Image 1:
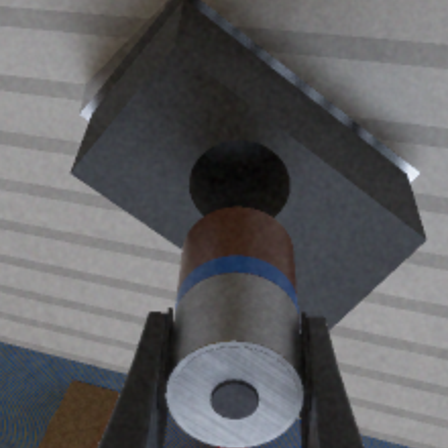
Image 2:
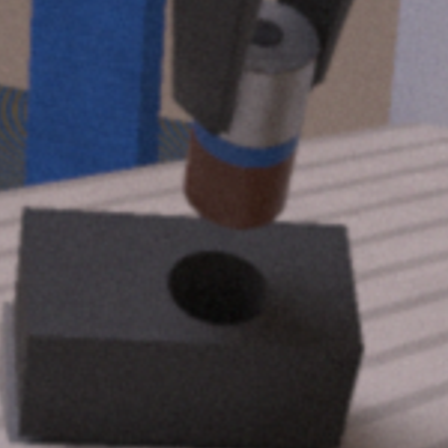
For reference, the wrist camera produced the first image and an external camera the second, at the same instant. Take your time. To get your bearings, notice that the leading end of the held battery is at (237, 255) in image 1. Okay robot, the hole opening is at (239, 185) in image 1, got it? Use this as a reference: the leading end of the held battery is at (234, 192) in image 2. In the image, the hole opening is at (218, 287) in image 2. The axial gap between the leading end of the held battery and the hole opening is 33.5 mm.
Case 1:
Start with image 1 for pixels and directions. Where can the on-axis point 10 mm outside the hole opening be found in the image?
(239, 204)
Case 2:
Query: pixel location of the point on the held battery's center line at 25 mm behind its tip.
(236, 318)
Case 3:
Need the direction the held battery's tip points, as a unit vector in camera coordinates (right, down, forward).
[0.01, -0.49, 0.87]
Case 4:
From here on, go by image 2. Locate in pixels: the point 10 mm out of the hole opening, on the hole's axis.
(223, 260)
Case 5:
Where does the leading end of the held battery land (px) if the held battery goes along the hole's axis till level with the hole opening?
(217, 287)
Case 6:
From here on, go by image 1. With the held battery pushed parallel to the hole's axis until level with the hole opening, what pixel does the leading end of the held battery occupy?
(240, 186)
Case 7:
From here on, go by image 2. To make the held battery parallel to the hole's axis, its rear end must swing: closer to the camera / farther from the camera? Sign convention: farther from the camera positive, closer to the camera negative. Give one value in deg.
0
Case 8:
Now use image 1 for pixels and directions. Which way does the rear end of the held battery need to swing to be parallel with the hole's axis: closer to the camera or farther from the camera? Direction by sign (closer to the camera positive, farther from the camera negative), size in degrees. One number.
0
